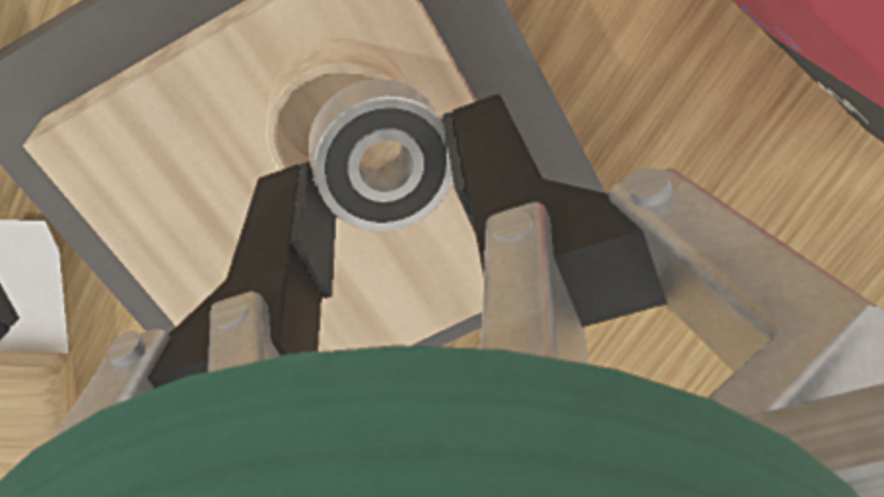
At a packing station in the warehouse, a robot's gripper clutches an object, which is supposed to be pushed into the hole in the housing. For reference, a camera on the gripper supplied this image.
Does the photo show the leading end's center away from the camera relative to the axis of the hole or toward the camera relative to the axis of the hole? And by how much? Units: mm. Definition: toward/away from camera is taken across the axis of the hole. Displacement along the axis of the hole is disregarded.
1.7 mm toward
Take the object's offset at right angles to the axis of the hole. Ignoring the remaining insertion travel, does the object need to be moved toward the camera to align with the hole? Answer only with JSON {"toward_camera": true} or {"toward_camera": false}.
{"toward_camera": false}
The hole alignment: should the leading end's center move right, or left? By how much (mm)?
5.6 mm left
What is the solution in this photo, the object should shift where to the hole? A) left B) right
A
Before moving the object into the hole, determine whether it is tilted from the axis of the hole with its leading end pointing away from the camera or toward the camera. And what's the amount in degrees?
6 degrees away
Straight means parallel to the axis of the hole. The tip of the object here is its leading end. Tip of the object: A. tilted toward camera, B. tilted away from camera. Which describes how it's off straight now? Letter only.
B
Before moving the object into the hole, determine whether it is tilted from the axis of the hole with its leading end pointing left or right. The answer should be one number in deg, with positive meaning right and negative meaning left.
-5
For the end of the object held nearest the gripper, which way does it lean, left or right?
right
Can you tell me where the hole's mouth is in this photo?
[341, 134]
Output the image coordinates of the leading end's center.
[376, 143]
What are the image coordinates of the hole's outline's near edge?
[334, 74]
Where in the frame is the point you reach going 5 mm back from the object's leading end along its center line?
[381, 155]
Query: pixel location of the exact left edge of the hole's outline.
[277, 141]
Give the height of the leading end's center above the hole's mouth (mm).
8.0
